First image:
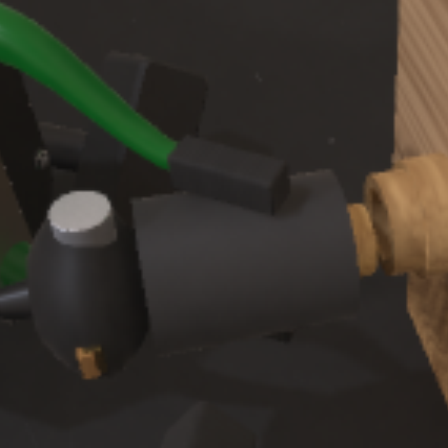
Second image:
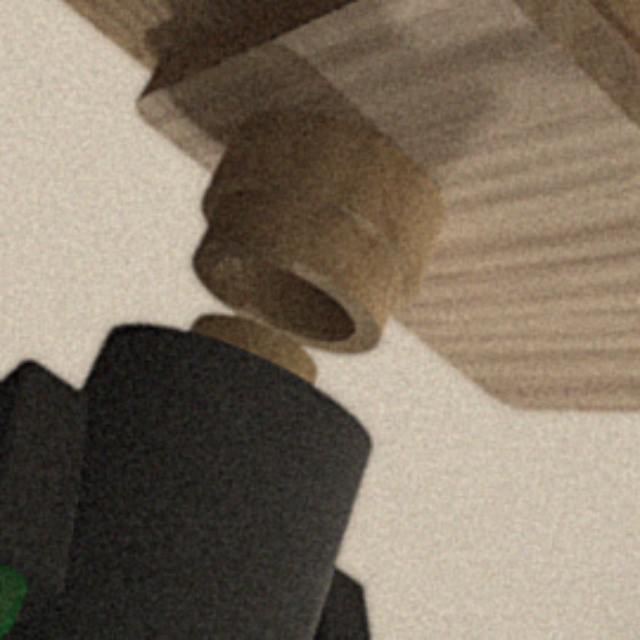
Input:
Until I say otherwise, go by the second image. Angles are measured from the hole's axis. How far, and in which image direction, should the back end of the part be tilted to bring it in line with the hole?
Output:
2° to the left

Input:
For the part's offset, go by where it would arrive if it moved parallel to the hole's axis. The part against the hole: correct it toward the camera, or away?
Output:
toward the camera

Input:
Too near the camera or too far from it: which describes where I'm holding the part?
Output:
Too far from it.

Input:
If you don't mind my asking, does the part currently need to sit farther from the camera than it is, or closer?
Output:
closer

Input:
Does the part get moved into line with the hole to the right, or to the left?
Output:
right
